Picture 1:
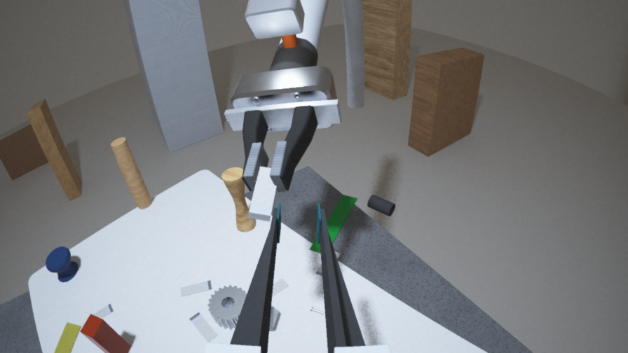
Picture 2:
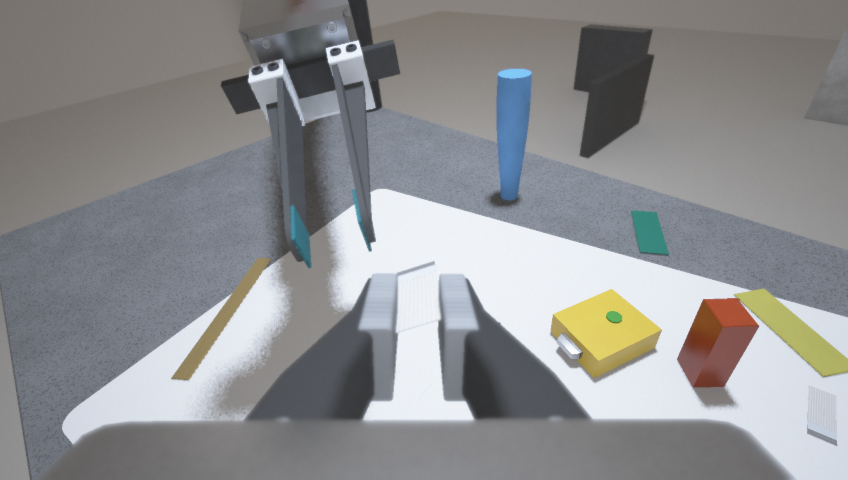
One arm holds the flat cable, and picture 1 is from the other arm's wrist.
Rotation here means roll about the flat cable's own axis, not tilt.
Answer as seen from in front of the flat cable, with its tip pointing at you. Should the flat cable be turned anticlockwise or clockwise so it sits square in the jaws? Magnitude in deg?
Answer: Anticlockwise, 19 deg
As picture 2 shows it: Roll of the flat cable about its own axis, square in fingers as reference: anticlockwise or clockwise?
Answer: Anticlockwise
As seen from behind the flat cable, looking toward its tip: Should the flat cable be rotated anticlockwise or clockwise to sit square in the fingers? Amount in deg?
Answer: Clockwise, 19 deg
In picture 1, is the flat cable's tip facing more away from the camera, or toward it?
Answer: Toward
